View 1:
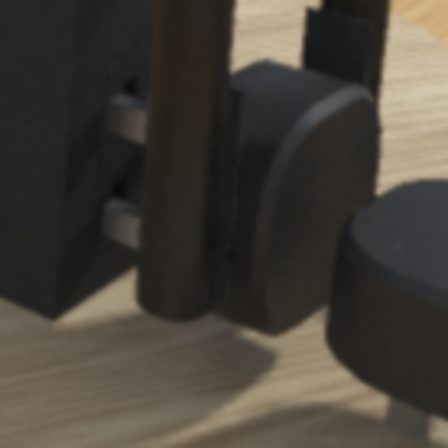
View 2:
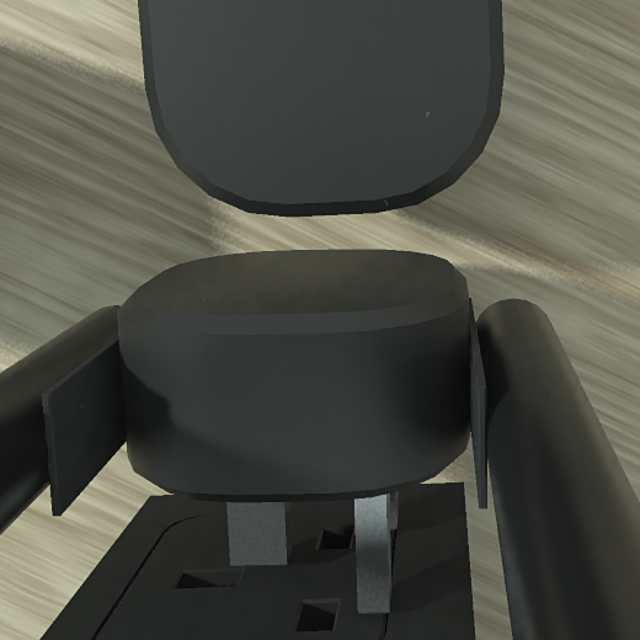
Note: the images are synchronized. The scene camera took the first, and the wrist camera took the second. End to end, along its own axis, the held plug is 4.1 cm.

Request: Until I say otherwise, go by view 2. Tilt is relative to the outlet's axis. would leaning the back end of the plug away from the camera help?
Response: yes

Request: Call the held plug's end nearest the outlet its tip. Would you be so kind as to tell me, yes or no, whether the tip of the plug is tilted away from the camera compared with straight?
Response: Yes

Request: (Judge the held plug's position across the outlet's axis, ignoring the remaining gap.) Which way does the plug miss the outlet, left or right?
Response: right
